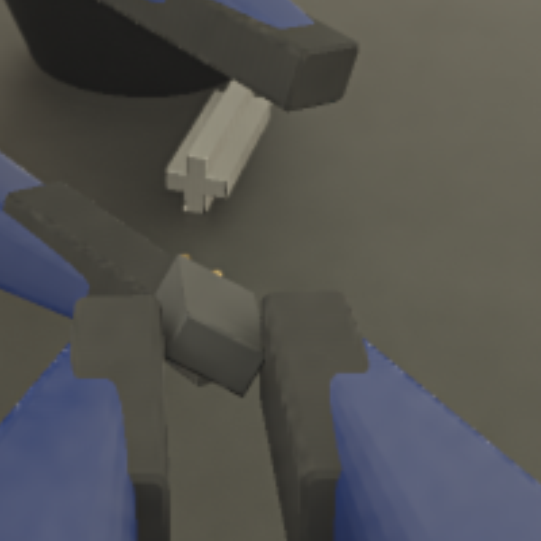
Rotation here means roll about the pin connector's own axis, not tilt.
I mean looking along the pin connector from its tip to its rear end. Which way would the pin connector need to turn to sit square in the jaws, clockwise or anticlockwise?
clockwise
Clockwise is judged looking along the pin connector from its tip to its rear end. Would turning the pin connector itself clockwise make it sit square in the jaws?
yes
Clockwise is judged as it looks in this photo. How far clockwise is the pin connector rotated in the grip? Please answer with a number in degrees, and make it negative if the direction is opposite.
30
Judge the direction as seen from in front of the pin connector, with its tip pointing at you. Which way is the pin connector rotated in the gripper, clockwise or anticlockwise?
anticlockwise
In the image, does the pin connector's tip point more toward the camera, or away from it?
away
